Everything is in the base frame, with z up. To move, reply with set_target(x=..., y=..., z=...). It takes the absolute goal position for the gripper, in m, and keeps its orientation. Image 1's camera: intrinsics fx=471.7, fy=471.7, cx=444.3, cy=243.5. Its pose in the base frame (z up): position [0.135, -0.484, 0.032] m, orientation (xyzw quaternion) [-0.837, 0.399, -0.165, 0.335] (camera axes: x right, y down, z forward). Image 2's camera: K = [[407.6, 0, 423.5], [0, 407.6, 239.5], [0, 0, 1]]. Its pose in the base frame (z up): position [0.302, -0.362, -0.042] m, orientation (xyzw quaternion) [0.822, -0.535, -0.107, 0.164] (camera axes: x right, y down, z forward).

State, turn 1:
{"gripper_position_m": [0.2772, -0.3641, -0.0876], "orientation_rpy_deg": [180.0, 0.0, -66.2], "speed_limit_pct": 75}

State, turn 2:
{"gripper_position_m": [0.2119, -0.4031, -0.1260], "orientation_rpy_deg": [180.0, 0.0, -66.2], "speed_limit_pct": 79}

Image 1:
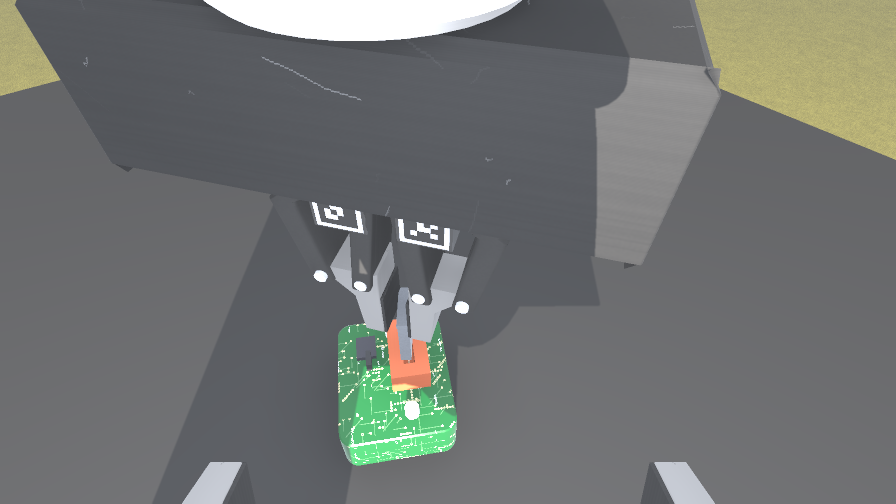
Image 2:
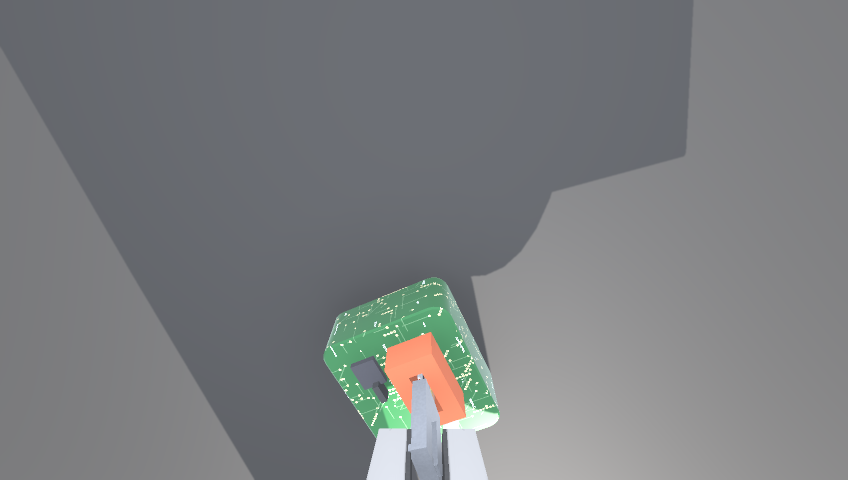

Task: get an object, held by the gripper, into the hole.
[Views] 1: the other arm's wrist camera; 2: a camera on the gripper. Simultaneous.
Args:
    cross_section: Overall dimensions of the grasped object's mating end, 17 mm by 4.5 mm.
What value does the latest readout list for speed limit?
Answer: 79%

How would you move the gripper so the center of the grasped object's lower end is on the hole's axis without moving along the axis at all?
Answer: set_target(x=0.2118, y=-0.4031, z=-0.1260)

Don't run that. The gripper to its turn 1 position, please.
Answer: set_target(x=0.2772, y=-0.3641, z=-0.0876)
